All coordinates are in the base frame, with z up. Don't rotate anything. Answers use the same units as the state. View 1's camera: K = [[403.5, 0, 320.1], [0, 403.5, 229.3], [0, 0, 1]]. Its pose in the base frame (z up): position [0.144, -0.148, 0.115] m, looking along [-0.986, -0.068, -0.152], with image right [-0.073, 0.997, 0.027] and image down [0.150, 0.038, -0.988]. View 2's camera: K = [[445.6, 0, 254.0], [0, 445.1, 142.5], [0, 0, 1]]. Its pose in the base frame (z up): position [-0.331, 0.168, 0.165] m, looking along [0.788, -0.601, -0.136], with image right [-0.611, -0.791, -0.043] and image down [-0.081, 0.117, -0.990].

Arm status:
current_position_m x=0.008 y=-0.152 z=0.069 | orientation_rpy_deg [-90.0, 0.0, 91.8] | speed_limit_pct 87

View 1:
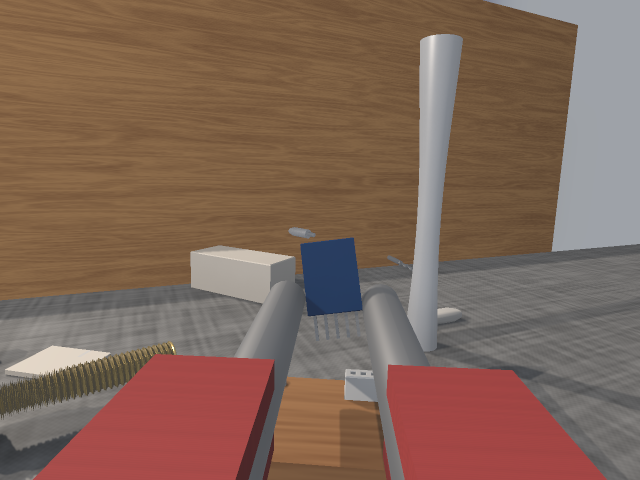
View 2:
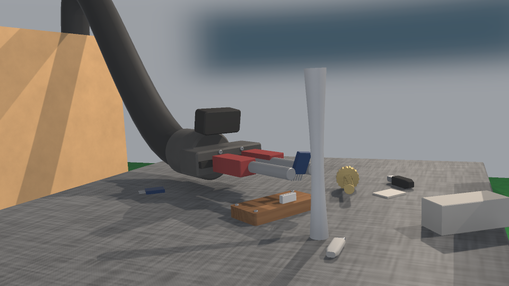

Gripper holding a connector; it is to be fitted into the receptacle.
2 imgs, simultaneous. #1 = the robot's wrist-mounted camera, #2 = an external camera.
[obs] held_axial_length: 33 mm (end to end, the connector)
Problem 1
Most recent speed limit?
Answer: 87%
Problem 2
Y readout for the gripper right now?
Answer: -0.152
